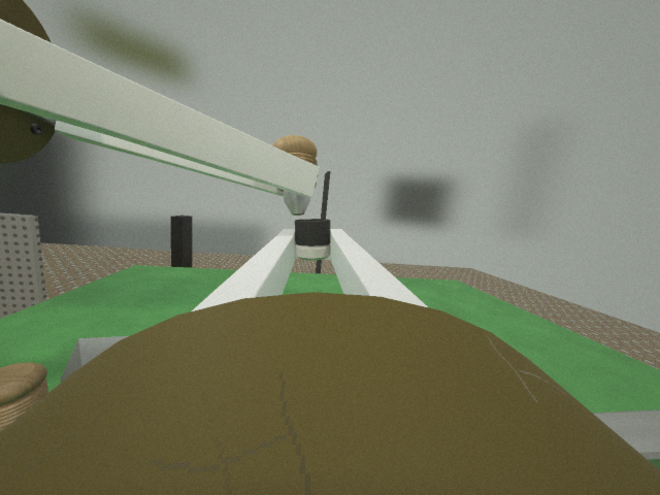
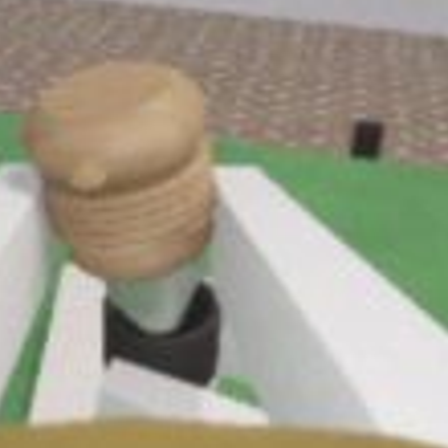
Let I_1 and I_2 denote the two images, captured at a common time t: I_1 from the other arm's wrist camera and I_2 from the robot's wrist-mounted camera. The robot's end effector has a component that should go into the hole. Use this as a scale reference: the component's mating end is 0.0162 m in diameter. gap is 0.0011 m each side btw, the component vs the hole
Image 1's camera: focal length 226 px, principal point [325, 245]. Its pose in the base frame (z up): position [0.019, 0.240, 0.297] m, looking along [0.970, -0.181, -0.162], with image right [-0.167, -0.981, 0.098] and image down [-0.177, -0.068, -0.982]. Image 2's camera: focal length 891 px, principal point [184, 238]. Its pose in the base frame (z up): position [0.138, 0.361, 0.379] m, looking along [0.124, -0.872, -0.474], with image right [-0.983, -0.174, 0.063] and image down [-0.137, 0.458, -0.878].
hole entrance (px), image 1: [312, 219]
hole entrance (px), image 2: [162, 301]
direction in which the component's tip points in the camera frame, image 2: [0.17, 0.82, 0.54]
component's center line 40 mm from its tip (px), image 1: [294, 150]

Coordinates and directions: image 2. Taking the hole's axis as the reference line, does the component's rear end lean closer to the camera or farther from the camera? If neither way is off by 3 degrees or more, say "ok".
ok

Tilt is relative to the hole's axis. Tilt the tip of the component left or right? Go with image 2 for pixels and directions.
Left

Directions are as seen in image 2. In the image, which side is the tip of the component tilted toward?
Right

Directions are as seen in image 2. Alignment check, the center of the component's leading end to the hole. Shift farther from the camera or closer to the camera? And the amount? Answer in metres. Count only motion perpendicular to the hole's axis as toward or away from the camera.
farther, 0.0092 m
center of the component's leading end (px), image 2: [161, 318]
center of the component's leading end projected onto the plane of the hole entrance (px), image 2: [160, 334]
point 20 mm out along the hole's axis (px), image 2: [165, 211]
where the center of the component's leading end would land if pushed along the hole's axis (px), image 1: [298, 220]
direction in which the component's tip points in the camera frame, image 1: [0.06, 1.00, -0.03]
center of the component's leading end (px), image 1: [298, 214]

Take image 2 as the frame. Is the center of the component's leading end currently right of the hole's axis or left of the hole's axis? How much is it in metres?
left, 0.0001 m

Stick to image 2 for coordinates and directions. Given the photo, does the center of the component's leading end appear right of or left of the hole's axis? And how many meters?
left, 0.0001 m
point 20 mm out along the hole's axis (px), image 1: [312, 187]
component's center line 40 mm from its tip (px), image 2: [112, 113]
